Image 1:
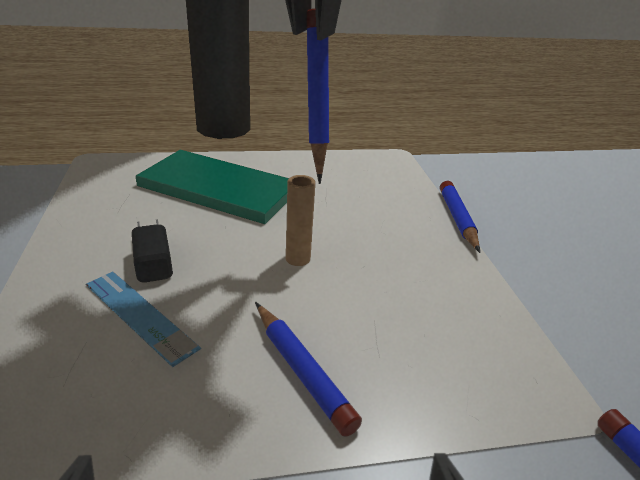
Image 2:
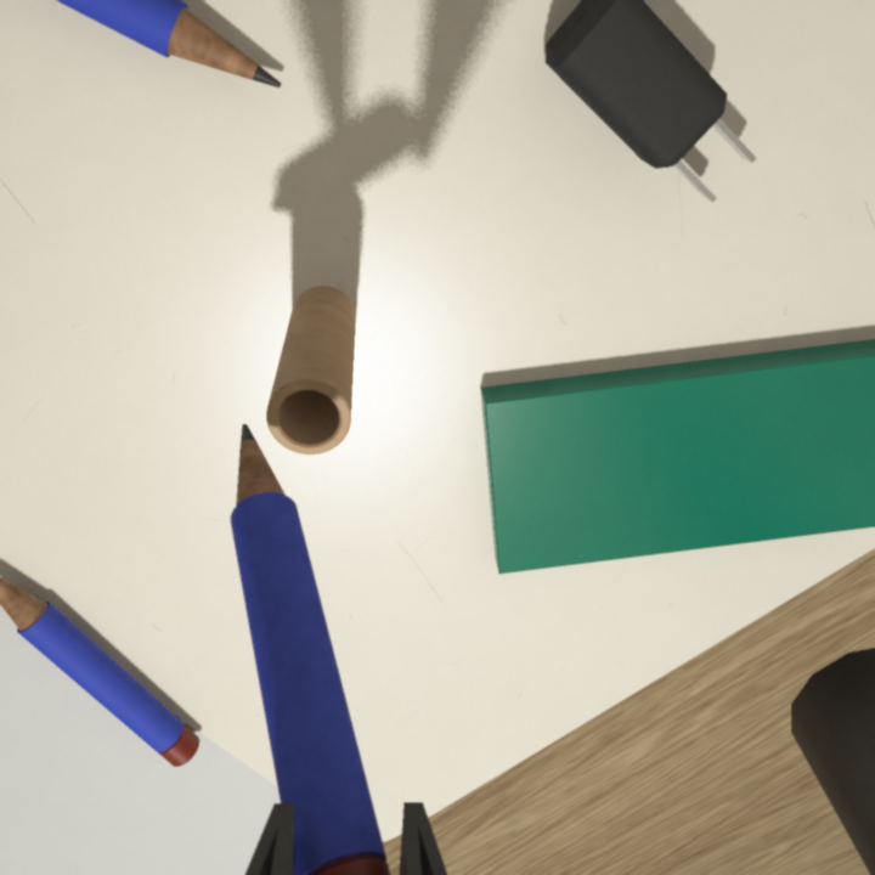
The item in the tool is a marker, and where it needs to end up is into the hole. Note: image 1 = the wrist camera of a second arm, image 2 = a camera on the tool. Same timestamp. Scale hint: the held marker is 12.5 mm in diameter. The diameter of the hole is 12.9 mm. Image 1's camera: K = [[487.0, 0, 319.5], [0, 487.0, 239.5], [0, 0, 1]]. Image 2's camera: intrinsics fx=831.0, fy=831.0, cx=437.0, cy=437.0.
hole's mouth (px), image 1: (301, 181)
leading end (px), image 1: (319, 183)
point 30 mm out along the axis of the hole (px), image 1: (303, 136)
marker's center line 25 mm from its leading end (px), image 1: (319, 143)
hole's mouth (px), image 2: (308, 418)
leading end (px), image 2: (244, 425)
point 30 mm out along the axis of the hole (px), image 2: (297, 494)
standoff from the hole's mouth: 2.1 mm
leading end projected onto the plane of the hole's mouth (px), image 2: (246, 421)
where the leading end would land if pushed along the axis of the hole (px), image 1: (319, 186)
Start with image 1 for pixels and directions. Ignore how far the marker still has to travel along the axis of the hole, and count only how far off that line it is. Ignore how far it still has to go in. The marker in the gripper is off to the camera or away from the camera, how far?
To the camera, 6.2 mm.
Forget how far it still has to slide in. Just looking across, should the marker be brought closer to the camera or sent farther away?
farther away
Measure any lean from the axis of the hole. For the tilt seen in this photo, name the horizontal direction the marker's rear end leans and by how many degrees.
Left, 4.4°
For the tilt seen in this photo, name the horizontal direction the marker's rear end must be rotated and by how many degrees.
Right, 4.4°
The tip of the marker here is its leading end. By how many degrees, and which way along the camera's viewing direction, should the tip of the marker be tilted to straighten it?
20.8° away from the camera
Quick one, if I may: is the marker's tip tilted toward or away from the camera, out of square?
Toward
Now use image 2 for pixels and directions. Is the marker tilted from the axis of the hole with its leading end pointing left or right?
left
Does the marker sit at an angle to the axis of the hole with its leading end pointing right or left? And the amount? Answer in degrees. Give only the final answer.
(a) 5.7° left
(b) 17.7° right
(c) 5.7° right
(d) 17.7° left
d
